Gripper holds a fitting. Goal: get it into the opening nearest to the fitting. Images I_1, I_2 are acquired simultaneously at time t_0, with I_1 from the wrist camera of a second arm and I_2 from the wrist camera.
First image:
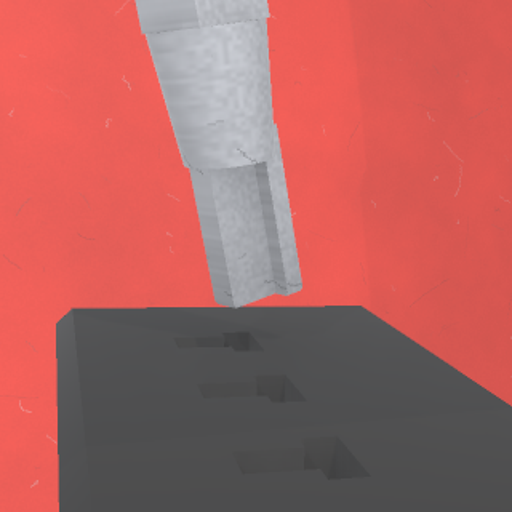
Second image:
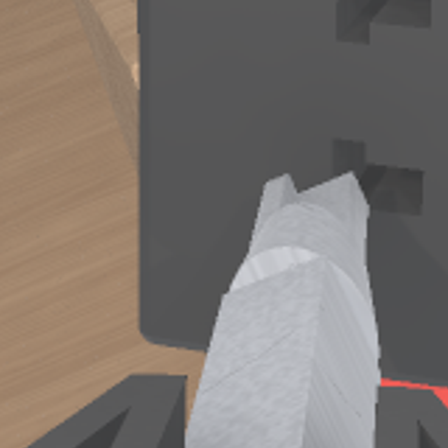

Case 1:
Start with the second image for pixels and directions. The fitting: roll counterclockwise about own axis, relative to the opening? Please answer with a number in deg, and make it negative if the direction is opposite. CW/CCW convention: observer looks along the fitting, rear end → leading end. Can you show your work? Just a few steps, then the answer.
Across its leading end, its midline runs from (283, 218) to (360, 187)
Matched to the opening, that would run from (279, 200) to (364, 204)
So it's rolled about 26° counterclockwise
Answer: 26
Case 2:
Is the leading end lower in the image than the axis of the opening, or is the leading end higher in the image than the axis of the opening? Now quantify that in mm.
0.2 mm higher
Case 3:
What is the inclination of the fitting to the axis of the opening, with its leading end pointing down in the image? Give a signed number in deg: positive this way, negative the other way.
3
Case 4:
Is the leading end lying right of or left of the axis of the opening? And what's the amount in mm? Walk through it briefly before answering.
Leading end at (321, 202), opening at (376, 187)
Gap along the axis ≈ 5.0 mm
Pushed straight in, it lands at (336, 182)
Its miss has a component of 40.7 px left
Scale that way ≈ 10.62 px/mm
Offset = 40.7 / 10.62 = 3.8 mm
Answer: 3.8 mm left
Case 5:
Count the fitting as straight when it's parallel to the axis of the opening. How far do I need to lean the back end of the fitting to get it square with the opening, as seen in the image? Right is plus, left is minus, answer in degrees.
-12°
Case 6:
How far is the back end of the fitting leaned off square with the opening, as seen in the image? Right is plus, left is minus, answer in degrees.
12°
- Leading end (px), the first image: (253, 295)
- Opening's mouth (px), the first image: (216, 341)
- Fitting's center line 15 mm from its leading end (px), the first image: (228, 156)
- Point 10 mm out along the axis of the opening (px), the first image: (218, 248)
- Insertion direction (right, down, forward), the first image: [-0.06, 0.97, 0.22]
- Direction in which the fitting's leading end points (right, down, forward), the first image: [0.12, 0.93, 0.34]
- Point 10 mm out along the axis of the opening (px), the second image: (349, 231)
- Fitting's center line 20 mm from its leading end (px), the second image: (308, 292)
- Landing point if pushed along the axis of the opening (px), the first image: (252, 341)
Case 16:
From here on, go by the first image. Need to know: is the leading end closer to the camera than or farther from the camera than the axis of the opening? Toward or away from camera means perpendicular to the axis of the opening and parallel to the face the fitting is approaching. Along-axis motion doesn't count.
Farther
